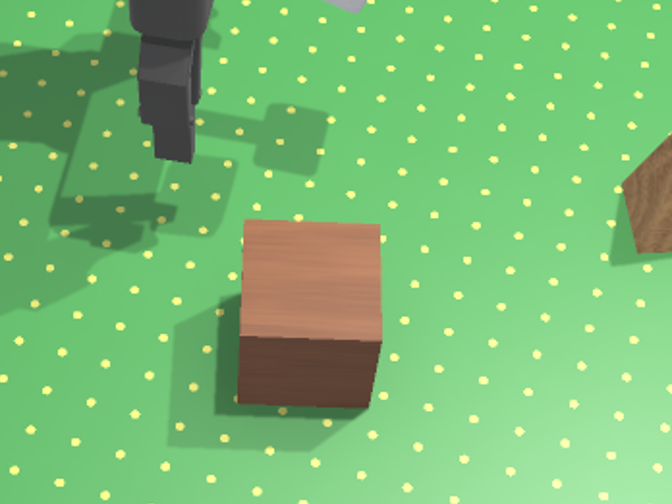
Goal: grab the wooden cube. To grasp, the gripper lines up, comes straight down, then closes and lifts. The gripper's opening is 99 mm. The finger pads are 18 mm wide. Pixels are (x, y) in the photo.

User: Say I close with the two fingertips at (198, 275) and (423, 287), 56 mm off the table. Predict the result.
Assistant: It's held firmly, and lifts cleanly.
